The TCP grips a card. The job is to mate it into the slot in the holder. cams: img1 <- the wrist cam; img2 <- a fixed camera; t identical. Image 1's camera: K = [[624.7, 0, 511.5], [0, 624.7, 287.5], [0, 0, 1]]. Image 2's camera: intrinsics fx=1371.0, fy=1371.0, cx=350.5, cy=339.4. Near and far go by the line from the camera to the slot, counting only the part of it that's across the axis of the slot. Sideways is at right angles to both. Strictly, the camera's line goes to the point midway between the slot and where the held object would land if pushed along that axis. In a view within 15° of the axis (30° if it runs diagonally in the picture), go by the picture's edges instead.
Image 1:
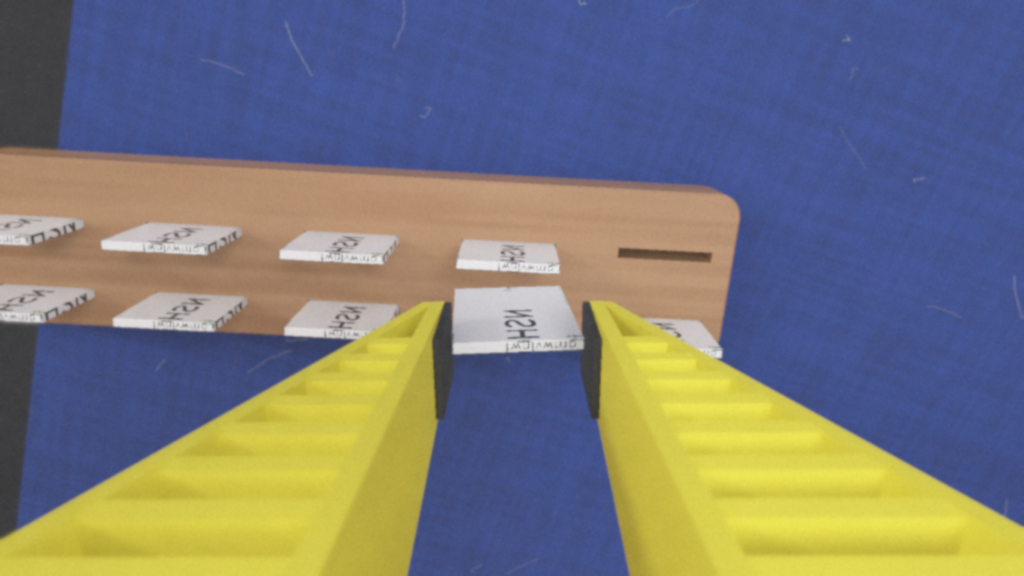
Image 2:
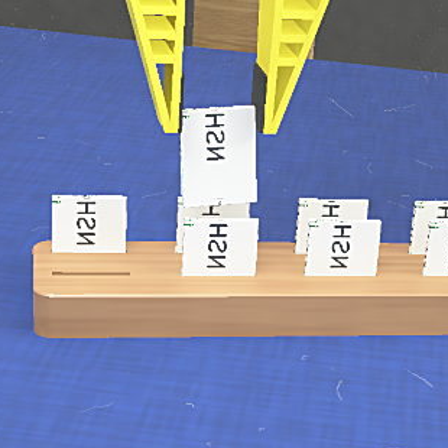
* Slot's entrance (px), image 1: [664, 255]
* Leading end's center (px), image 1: [507, 291]
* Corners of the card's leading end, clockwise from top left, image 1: [455, 288], [559, 285], [559, 294], [455, 297]
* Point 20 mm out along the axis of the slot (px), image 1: [684, 277]
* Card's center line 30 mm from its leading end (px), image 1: [517, 342]
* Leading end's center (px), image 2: [219, 204]
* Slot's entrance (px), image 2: [91, 273]
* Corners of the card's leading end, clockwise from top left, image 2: [182, 205], [255, 200], [256, 202], [183, 208]
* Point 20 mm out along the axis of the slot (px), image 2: [92, 215]
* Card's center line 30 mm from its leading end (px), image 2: [217, 114]
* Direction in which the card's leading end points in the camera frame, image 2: [-0.02, 0.89, 0.45]
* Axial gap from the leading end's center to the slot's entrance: 22.6 mm
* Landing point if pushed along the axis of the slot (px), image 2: [215, 268]
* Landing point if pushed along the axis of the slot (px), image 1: [508, 265]
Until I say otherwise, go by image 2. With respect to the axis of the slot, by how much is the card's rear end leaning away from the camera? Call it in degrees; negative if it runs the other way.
-0.5
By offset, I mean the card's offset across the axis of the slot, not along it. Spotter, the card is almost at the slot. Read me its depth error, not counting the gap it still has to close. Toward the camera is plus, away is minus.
-8.9 mm
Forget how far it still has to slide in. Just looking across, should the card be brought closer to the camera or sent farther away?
closer
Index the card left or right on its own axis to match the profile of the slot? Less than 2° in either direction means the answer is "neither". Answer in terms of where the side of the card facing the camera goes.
Left
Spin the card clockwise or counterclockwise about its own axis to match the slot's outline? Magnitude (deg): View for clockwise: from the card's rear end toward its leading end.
Clockwise, 3.5°
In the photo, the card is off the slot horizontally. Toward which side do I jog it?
The left side
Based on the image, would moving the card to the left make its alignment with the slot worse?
No
